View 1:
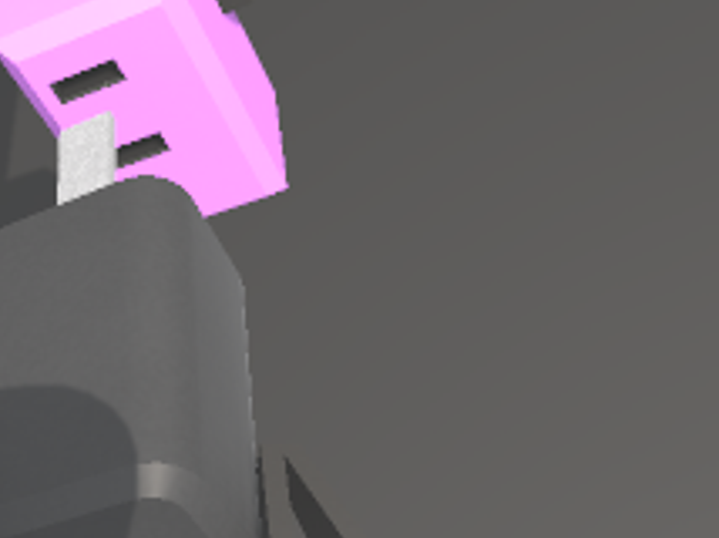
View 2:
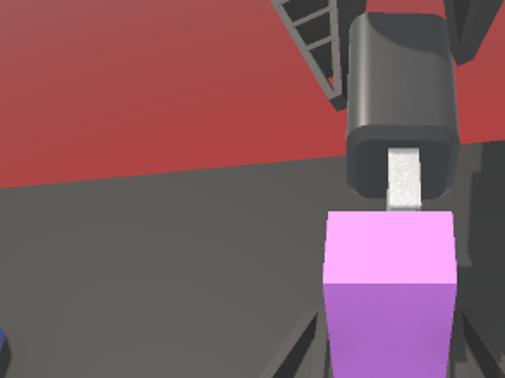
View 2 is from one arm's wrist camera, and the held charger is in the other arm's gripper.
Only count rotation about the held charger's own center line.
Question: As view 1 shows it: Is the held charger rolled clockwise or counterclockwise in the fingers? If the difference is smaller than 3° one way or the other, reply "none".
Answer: Counterclockwise
